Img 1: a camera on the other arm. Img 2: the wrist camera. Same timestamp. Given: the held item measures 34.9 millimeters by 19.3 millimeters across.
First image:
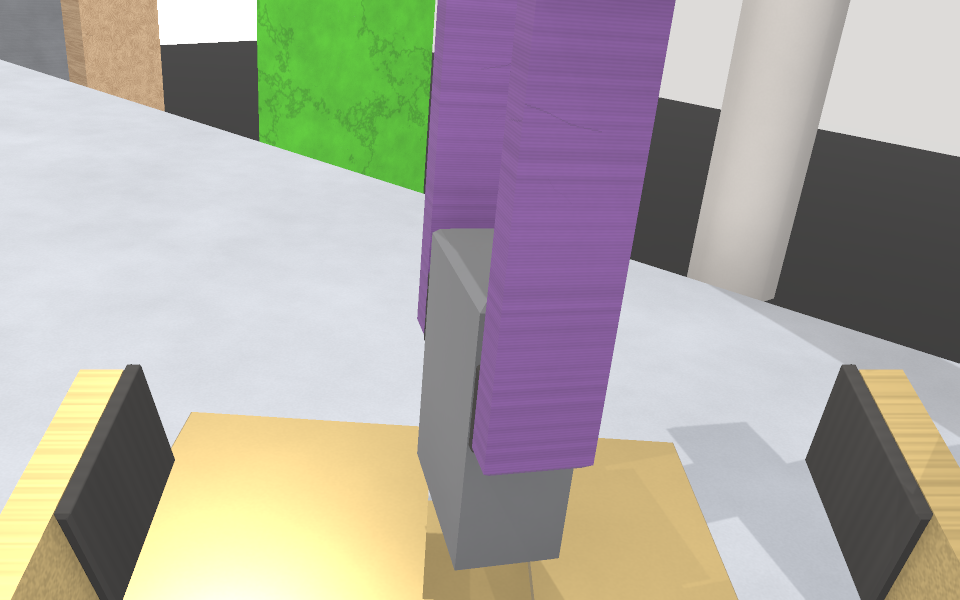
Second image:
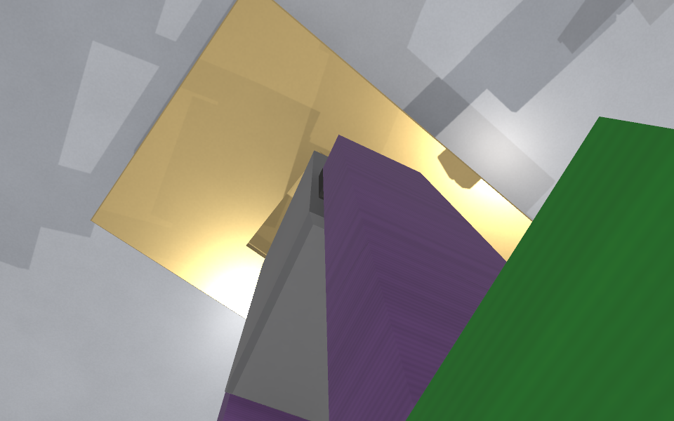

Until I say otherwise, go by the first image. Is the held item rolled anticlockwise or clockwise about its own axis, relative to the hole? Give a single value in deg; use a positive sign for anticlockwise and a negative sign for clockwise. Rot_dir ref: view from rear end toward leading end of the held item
14
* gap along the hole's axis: 11.2 mm
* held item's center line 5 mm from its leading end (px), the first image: (484, 485)
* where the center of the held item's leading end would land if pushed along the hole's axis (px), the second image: (320, 209)
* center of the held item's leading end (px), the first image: (481, 506)
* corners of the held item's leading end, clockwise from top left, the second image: (316, 155), (374, 181), (323, 282), (268, 260)
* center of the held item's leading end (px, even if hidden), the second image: (320, 222)
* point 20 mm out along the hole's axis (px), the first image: (486, 455)
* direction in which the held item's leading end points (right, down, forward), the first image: [-0.09, 0.91, 0.41]
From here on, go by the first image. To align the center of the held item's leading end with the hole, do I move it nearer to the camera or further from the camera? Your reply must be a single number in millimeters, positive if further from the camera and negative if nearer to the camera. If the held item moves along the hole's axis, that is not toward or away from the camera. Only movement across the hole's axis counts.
4.7
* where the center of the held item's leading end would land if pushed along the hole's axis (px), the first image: (476, 551)
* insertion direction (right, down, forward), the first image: [-0.09, 0.91, 0.41]
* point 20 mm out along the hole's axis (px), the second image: (308, 247)
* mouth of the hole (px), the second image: (310, 220)
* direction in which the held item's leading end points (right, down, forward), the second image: [-0.04, -0.31, 0.95]
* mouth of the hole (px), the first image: (477, 535)
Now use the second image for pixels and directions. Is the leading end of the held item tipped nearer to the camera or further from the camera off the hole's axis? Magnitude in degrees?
0°
